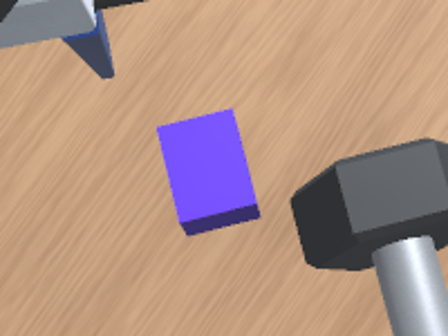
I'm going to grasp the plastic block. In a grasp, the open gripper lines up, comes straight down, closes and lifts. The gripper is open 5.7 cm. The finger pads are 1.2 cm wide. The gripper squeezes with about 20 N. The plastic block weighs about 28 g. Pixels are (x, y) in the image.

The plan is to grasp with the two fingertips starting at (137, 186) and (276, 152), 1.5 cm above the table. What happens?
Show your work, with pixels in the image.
Way in: clear.
The fingers overlap it by 1.1 cm from their tips.
Width at the pads: 3.0 cm
Once gripped, the pads press on it head-on.
Weight: about 28 g
Center of mass: (209, 173), 0.1 cm horizontally from the middle of where it's gripped
The pads can hold that.
Answer: It's held firmly, and lifts cleanly.
